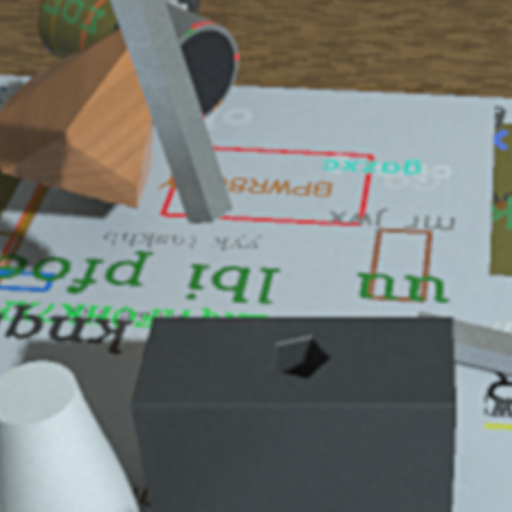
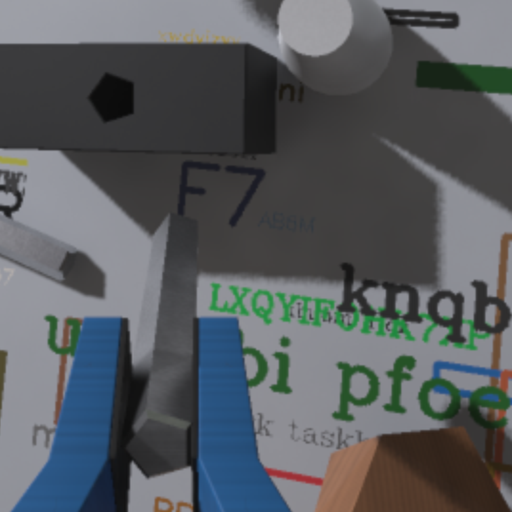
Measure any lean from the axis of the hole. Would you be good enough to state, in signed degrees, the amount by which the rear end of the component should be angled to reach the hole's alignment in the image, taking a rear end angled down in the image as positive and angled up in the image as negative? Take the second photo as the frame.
-15.6°

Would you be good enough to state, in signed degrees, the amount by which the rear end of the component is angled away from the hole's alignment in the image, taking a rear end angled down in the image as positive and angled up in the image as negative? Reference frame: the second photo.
+15.6°

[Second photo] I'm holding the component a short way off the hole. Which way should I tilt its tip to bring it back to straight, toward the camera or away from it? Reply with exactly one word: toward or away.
toward

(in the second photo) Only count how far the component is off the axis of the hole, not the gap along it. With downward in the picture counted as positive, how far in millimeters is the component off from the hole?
+31 mm

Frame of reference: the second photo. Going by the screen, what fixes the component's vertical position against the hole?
Bring it higher

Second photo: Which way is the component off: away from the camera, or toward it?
toward
